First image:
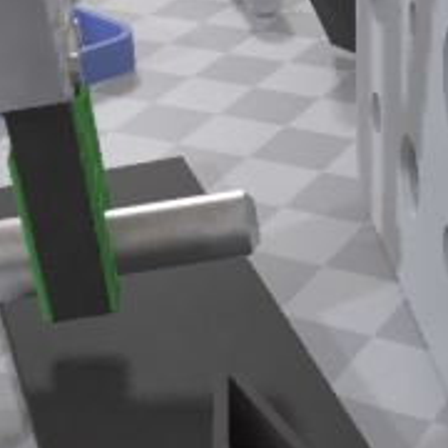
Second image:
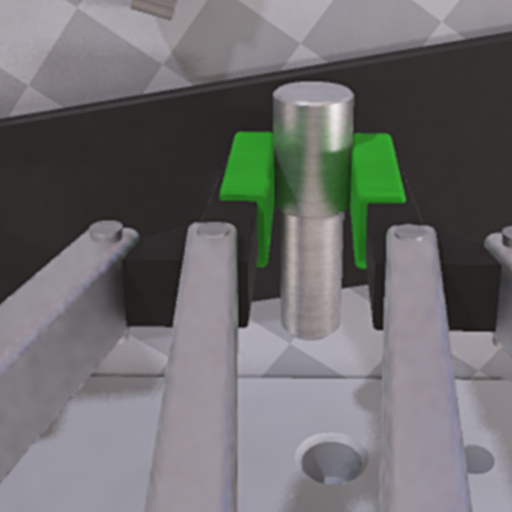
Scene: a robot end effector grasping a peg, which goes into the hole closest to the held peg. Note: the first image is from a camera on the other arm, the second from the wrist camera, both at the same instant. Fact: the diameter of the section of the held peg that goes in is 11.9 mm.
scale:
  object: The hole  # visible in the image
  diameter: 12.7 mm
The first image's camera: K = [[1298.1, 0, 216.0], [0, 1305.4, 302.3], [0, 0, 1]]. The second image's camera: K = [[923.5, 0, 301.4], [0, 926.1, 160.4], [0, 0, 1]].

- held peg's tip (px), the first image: [256, 220]
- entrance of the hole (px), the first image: [409, 175]
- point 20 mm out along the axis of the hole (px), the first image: [301, 185]
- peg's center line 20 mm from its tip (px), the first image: [147, 237]
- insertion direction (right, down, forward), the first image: [0.99, -0.10, 0.06]
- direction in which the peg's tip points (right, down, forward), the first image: [0.99, -0.16, 0.01]
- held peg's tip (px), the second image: [310, 330]
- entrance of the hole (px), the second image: [331, 457]
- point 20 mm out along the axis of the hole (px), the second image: [332, 379]
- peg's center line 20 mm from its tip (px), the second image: [311, 238]
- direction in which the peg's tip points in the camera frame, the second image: [-0.01, 0.94, 0.34]
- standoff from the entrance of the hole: 29 mm
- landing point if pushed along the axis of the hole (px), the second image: [310, 444]
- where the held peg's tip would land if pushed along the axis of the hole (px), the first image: [414, 205]
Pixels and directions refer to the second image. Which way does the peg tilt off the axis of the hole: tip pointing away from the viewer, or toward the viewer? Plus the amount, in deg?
4° toward
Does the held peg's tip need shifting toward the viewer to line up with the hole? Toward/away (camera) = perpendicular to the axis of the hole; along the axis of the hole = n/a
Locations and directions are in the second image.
yes
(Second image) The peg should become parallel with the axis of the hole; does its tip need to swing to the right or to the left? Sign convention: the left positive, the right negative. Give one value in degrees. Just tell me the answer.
0
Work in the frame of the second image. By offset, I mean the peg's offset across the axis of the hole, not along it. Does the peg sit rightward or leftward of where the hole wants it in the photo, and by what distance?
Leftward, 5 mm
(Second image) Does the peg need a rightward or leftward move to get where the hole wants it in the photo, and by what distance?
Rightward, 5 mm
